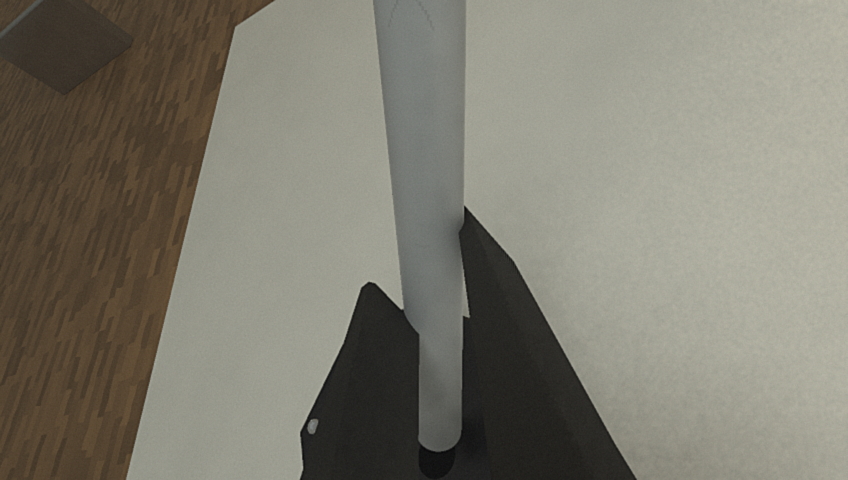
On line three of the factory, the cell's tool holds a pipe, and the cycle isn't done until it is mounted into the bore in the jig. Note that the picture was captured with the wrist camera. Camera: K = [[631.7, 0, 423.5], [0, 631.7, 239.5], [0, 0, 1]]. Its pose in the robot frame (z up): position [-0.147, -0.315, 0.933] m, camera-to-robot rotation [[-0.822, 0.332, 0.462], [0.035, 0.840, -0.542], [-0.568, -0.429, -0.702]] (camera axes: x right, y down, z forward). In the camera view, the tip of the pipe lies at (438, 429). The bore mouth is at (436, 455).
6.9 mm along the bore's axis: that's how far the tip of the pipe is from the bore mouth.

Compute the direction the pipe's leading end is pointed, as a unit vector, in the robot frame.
[0.53, 0.18, -0.83]

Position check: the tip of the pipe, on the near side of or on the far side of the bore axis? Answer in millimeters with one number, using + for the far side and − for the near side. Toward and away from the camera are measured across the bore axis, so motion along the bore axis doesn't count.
-3.0

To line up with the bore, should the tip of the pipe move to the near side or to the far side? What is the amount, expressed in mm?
3.0 mm to the far side

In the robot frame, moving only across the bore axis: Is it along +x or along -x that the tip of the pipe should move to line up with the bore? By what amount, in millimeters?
5.5 mm +x

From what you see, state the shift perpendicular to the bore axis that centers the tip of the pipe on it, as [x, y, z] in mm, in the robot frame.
[5.5, 4.5, 0.0]

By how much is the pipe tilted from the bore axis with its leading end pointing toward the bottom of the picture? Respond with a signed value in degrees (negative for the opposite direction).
+23.6

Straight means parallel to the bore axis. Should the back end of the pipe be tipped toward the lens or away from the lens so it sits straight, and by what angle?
Away from the lens, 25.7°

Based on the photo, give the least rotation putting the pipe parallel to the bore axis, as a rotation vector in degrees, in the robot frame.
[-11, 32, 0]

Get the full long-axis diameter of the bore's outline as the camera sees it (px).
48

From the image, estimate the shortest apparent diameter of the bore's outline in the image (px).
37

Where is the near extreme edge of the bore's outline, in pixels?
(454, 462)

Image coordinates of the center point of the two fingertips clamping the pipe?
(436, 271)

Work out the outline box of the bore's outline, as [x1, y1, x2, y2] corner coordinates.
[417, 432, 455, 479]

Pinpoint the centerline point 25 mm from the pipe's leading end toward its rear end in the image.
(436, 380)

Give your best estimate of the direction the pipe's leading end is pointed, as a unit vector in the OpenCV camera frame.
[0.04, 0.69, 0.73]

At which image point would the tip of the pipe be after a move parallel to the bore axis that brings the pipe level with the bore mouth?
(452, 435)

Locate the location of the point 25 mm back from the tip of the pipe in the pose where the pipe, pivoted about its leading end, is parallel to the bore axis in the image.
(380, 406)
